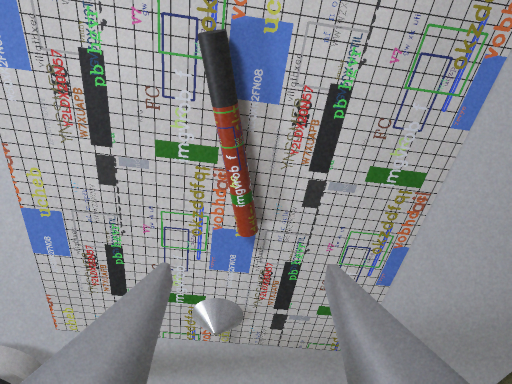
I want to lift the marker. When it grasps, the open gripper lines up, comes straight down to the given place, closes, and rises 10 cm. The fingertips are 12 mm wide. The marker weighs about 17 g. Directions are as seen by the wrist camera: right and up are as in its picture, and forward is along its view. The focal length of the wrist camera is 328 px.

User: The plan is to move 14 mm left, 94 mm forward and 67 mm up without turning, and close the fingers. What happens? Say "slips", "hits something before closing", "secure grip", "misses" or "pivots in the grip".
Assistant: secure grip

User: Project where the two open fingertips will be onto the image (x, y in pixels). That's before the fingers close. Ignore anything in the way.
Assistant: (186, 134) and (273, 135)

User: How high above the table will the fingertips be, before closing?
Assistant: 5 mm
